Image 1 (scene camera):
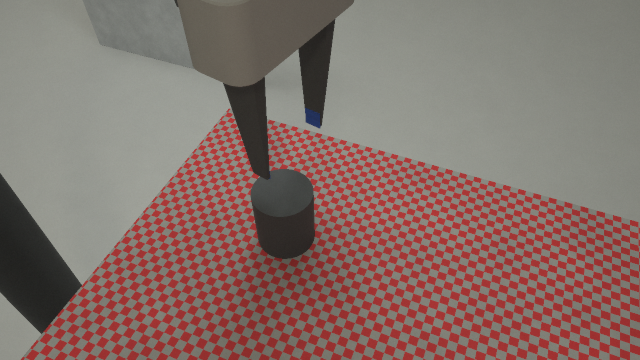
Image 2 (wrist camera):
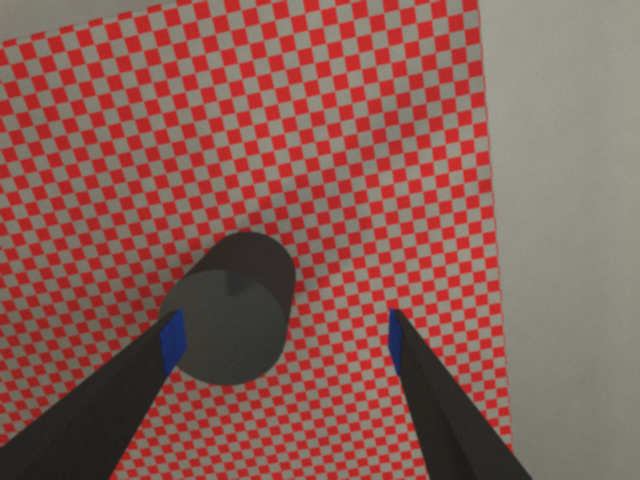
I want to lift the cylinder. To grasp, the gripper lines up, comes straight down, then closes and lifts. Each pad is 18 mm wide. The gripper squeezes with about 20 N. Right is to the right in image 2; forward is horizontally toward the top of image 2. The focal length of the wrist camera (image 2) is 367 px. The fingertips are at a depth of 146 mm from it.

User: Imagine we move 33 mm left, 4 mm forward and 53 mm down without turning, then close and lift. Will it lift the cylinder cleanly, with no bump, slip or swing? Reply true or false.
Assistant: true
